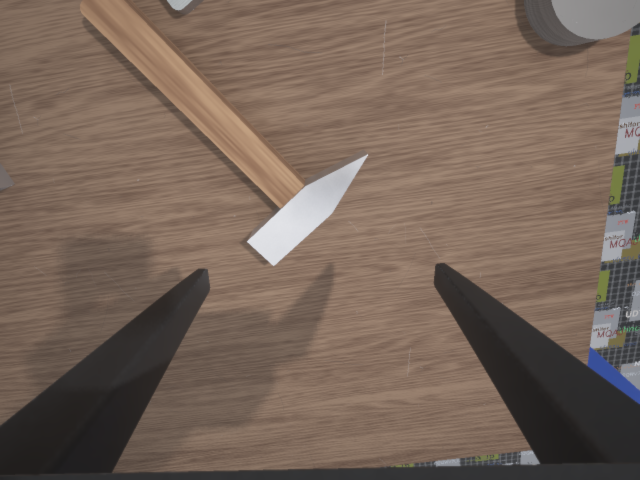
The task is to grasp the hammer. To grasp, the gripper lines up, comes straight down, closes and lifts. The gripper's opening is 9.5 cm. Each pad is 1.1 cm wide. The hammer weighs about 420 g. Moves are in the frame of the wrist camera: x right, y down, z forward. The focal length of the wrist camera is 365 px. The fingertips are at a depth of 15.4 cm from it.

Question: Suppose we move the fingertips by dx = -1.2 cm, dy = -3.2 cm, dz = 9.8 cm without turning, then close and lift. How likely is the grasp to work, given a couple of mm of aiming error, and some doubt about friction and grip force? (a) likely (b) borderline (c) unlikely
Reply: b

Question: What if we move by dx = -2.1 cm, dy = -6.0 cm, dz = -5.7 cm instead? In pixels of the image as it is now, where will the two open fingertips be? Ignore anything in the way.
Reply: [62, 76] and [421, 67]

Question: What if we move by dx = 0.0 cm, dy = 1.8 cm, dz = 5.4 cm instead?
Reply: [237, 299] and [404, 296]
